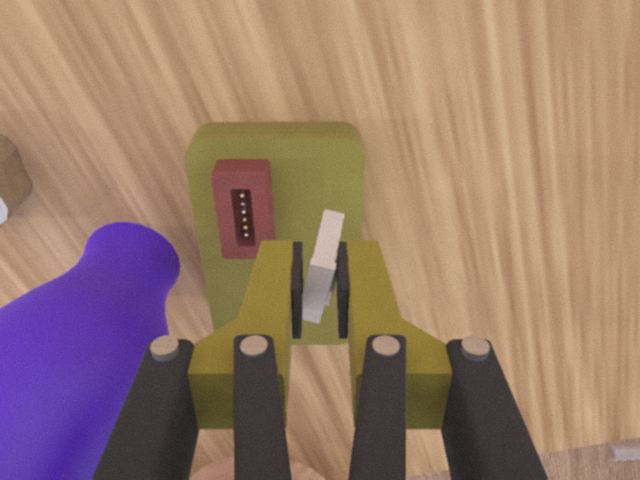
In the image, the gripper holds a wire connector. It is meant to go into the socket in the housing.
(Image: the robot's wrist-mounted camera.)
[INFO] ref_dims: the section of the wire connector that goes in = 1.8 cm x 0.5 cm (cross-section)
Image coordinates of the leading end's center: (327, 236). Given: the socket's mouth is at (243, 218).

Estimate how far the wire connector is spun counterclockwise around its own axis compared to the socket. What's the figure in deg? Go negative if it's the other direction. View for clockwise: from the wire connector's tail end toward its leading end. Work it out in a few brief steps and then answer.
Across its leading end, its midline runs from (318, 234) to (337, 239)
Matched to the socket, that would run from (318, 235) to (337, 237)
So it's rolled about 11° clockwise
Answer: -11

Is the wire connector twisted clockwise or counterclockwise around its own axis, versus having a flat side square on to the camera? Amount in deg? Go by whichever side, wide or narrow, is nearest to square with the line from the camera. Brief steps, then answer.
Across its leading end, its midline runs from (318, 234) to (337, 239)
Square to the camera, that would run from (318, 234) to (337, 238)
So it's rolled about 2° clockwise
Answer: 2° clockwise

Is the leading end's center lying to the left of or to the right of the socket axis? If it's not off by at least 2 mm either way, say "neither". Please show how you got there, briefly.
Leading end at (327, 236), socket at (243, 218)
Gap along the axis ≈ 9.3 mm
Pushed straight in, it lands at (327, 217)
Its miss has a component of 83.4 px right
Scale that way ≈ 3.72 px/mm
Offset = 83.4 / 3.72 = 22.4 mm
Answer: Right

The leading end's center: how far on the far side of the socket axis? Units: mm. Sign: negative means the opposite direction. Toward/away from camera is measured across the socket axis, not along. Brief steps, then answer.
Leading end at (327, 236), socket at (243, 218)
Gap along the axis ≈ 9.3 mm
Pushed straight in, it lands at (327, 217)
Its miss has a component of 10.9 px to the near side
Scale that way ≈ 3.14 px/mm
Offset = 10.9 / 3.14 = 3.5 mm
Answer: -3.5

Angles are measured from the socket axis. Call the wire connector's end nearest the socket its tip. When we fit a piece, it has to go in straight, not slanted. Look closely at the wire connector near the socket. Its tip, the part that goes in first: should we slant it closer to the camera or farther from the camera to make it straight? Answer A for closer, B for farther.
B

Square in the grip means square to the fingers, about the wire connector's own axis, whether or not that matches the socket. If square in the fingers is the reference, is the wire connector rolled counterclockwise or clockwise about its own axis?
Clockwise

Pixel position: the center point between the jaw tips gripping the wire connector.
(320, 266)

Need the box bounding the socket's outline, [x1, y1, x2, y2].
[230, 188, 256, 246]

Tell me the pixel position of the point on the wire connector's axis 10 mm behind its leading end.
(321, 264)

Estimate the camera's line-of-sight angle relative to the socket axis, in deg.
33

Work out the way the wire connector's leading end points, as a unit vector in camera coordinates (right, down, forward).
[0.16, -0.67, 0.72]

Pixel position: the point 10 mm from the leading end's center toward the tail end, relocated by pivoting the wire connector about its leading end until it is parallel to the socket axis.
(328, 260)

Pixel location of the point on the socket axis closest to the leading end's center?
(238, 238)
